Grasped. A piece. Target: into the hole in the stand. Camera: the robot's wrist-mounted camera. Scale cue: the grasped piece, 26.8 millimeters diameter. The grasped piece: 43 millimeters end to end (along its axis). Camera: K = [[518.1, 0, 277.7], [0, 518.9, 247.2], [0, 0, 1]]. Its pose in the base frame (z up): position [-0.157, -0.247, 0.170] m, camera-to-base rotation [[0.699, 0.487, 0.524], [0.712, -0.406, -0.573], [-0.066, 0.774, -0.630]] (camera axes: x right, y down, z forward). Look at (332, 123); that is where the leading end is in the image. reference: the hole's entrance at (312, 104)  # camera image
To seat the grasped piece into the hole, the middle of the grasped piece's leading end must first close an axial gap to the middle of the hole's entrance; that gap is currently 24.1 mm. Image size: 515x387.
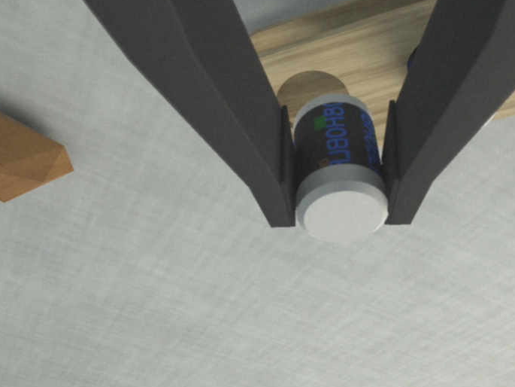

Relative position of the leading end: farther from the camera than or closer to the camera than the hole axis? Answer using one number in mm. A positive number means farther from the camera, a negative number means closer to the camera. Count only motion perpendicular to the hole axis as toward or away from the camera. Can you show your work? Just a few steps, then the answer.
Leading end at (332, 123), hole at (312, 104)
Gap along the axis ≈ 24.1 mm
Pushed straight in, it lands at (332, 82)
Its miss has a component of 21.6 px closer to the camera
Scale that way ≈ 2.29 px/mm
Offset = 21.6 / 2.29 = 9.4 mm
Answer: -9.4

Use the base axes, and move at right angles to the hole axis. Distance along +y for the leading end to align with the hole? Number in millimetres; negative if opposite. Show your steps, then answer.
Move right ≈ -7.1 mm, along [0.67, 0.75, 0.00]
Move farther from the camera ≈ 9.4 mm, along [0.75, -0.67, 0.00]
y: -7.1 × 0.75 + 9.4 × -0.67 = -11.6 mm
Answer: -11.6

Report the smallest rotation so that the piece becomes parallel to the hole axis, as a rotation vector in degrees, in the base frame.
[2, -4, 0]

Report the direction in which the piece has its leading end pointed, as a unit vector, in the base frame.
[-0.07, -0.04, -1.00]

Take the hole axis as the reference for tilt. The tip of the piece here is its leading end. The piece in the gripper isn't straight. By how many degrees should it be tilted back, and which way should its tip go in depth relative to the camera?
2°, tip away from the camera
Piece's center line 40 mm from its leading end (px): (342, 211)
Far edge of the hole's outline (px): (312, 134)
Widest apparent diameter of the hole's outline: 75 px
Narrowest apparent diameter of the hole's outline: 63 px
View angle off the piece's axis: 39 degrees
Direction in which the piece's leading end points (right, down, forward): [-0.01, -0.79, 0.61]
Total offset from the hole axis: 11.8 mm
